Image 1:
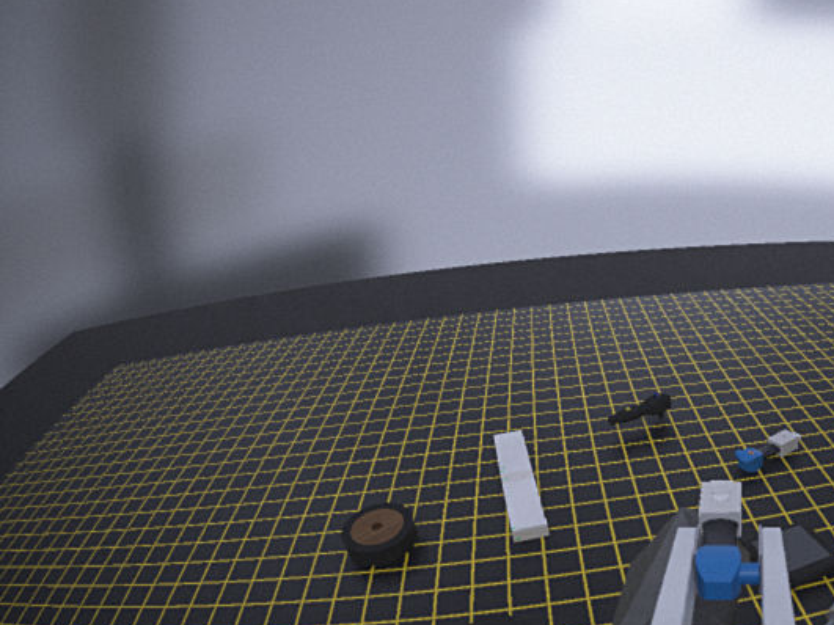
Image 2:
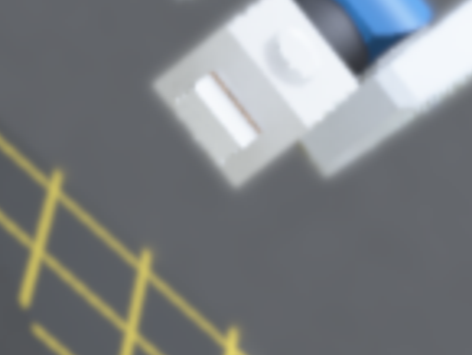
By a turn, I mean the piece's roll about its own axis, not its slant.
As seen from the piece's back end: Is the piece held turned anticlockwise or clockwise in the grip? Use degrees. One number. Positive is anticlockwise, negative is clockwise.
0.0
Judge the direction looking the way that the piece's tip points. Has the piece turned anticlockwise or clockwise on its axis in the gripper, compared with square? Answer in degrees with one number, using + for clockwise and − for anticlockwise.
0.0
